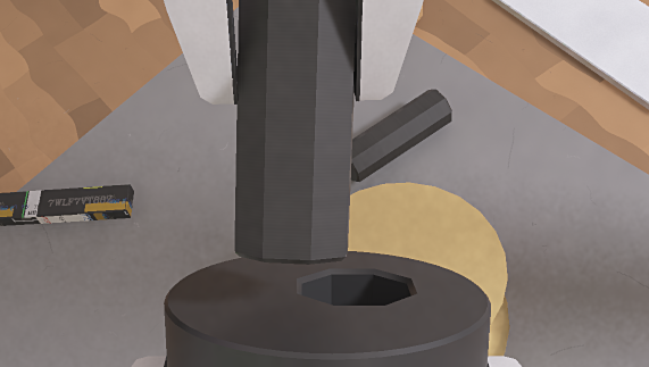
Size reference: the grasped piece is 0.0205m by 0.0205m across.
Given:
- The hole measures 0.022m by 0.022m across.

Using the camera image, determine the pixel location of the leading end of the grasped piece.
[292, 255]
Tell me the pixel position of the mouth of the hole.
[355, 285]
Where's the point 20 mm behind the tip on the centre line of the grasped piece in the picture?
[295, 148]
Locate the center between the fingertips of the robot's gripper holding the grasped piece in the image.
[296, 97]
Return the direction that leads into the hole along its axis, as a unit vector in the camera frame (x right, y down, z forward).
[0.00, 0.96, 0.29]
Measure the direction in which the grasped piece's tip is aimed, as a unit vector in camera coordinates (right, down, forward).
[-0.03, 0.98, 0.17]
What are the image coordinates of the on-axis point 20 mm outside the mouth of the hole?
[357, 189]
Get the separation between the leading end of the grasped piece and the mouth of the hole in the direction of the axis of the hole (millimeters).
10
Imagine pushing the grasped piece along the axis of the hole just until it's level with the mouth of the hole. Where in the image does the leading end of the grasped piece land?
[292, 303]
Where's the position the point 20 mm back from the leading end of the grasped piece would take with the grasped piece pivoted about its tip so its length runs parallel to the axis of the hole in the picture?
[291, 149]
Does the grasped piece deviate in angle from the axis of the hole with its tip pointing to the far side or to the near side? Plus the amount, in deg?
7.3 deg to the near side
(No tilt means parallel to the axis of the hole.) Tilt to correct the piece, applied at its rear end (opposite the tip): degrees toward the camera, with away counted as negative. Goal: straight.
7.3°
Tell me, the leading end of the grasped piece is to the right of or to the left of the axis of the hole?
Left
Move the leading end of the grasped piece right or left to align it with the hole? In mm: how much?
12 mm right
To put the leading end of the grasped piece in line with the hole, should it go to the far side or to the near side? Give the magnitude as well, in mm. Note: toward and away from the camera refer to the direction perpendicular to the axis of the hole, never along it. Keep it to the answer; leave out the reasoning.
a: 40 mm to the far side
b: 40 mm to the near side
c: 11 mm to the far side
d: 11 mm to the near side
c
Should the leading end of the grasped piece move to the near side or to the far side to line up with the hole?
Far side
